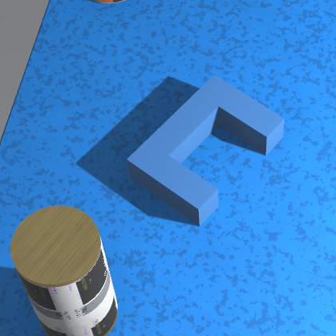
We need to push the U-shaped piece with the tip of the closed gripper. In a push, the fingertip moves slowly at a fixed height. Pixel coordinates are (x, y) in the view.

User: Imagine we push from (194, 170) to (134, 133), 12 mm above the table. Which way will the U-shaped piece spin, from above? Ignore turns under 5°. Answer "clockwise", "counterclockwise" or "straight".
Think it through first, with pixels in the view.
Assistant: In the view, it goes mostly left.
The center of mass is at (200, 143).
The push's line passes below the center of mass.
Pushing left, below the center of mass, turns it clockwise.
Answer: clockwise
